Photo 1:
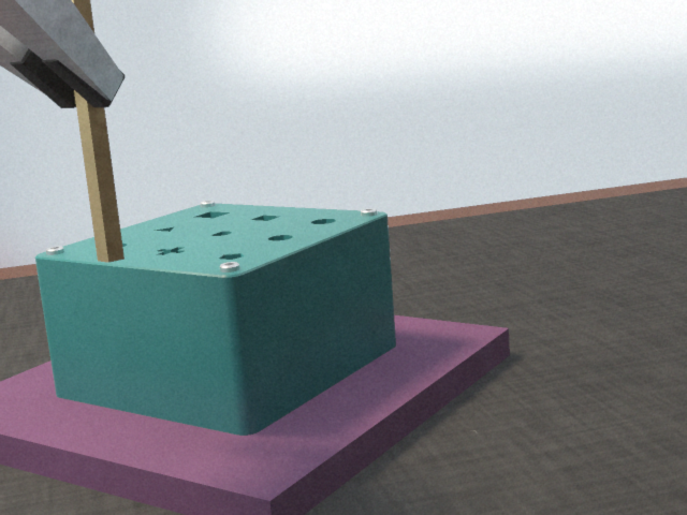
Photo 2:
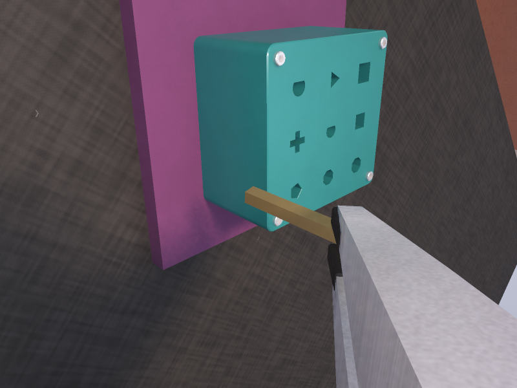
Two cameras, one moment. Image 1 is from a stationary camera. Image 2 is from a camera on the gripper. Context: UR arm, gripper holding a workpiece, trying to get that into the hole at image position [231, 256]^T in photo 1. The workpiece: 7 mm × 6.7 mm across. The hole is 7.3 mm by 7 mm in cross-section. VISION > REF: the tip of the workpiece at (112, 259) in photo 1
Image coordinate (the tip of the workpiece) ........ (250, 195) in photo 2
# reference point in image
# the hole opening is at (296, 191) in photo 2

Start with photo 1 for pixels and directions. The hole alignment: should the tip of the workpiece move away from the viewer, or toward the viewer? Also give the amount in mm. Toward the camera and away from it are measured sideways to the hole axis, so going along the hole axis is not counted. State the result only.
Away, 16.7 mm

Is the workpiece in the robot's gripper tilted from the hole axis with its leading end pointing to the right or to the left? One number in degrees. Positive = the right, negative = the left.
0
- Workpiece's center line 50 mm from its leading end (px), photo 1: (85, 62)
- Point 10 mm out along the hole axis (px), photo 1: (228, 221)
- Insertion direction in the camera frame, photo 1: [0.08, 0.97, 0.24]
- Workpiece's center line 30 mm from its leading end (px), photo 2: (312, 222)
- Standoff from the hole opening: 6.9 mm
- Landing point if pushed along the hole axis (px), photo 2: (238, 190)
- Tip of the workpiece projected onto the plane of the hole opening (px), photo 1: (115, 284)
